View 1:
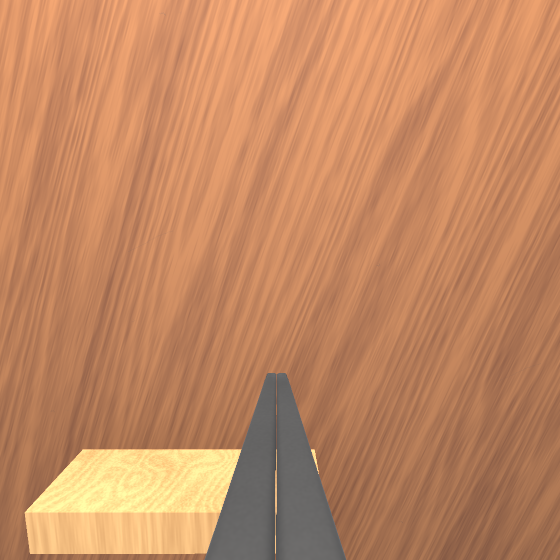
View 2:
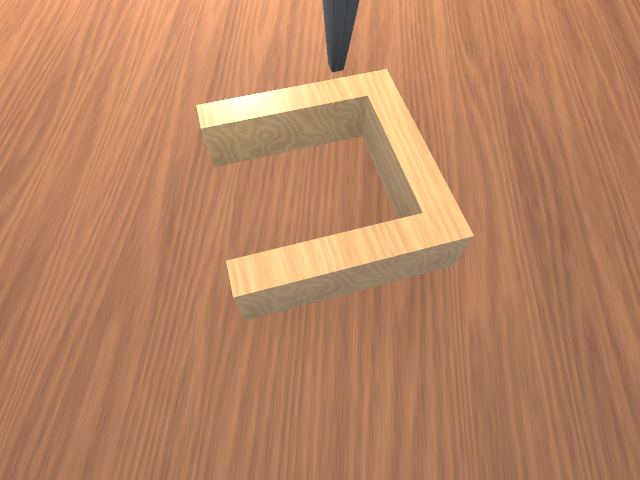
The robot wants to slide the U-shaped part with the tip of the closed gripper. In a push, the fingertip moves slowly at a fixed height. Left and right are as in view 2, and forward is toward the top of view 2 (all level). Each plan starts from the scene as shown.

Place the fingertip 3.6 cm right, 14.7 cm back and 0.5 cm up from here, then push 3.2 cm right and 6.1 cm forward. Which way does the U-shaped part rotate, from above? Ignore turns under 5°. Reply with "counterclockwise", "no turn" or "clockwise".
counterclockwise

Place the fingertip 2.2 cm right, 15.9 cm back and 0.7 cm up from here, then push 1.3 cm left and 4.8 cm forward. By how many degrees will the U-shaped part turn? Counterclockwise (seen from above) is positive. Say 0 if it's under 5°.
0

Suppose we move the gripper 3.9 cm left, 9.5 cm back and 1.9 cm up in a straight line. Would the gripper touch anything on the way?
Yes

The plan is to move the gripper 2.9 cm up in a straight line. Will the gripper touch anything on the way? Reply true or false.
false

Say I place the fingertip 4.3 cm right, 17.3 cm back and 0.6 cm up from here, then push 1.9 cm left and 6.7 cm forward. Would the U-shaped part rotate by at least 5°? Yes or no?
Yes

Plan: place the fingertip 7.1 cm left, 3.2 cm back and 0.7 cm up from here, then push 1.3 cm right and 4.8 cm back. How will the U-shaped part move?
It slides, and turns counterclockwise by about 20° (seen from above).

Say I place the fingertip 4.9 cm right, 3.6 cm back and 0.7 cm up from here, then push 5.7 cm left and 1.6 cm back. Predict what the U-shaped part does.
It slides, and turns counterclockwise by about 25° (seen from above).

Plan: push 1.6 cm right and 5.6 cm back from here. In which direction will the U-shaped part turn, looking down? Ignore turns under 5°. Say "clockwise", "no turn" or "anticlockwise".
clockwise

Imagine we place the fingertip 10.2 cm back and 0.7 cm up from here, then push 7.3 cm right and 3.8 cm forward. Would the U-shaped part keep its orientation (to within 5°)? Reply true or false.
false

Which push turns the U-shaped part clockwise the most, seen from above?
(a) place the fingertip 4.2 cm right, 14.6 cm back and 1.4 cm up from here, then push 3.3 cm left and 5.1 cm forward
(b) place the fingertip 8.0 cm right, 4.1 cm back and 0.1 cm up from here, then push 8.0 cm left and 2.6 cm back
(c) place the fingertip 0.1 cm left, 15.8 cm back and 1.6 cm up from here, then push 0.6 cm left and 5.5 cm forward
(c)

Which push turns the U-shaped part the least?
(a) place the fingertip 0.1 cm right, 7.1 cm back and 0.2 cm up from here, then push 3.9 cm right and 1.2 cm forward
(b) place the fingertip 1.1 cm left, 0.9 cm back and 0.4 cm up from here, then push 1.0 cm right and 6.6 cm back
(b)

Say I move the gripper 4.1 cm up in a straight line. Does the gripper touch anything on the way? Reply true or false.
false
